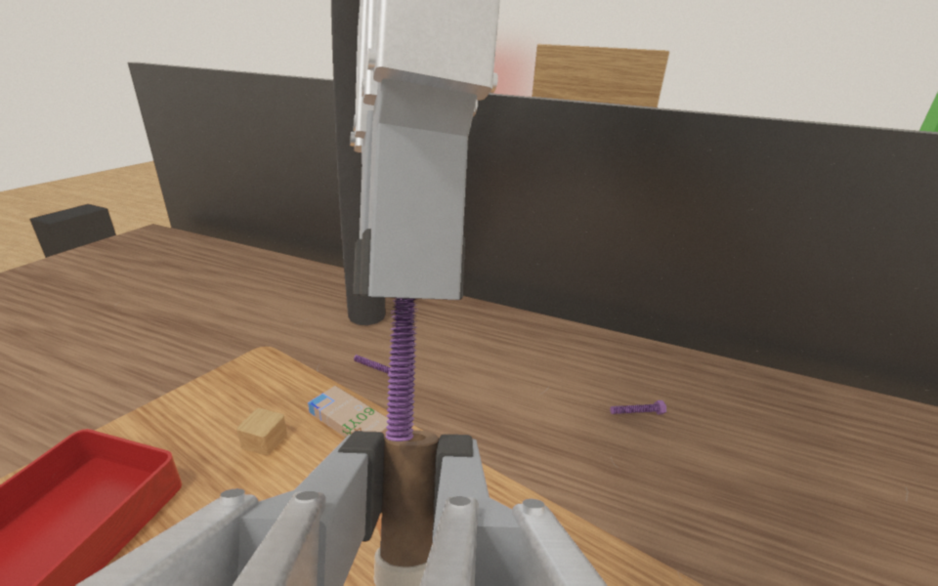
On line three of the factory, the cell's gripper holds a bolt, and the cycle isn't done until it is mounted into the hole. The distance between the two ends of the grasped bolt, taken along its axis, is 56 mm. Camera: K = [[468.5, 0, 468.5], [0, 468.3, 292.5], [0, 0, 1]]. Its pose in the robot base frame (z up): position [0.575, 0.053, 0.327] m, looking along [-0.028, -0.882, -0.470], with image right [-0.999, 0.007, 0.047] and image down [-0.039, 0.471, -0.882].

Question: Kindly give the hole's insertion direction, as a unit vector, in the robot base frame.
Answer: [0.00, 0.48, -0.88]

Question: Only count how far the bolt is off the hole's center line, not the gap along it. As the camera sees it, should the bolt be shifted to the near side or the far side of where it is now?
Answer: the far side

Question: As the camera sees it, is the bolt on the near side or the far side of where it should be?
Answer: the near side

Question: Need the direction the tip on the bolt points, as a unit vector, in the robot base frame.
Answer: [0.00, 0.48, -0.88]

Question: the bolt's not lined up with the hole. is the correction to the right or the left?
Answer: to the right

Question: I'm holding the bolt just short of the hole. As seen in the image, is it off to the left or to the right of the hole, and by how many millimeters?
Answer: To the left, 4 mm

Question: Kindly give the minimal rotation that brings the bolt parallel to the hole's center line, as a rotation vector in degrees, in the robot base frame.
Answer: [0, 0, 0]
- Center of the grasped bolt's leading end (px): (399, 437)
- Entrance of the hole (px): (412, 437)
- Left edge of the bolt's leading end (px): (386, 437)
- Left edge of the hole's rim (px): (398, 437)
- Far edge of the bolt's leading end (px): (399, 433)
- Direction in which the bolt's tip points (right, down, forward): [-0.04, 1.00, -0.02]
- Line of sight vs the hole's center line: 73.6°
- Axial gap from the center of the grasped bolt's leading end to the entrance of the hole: 4 mm
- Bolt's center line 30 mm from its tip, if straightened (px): (403, 333)
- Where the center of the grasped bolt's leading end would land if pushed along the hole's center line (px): (398, 449)
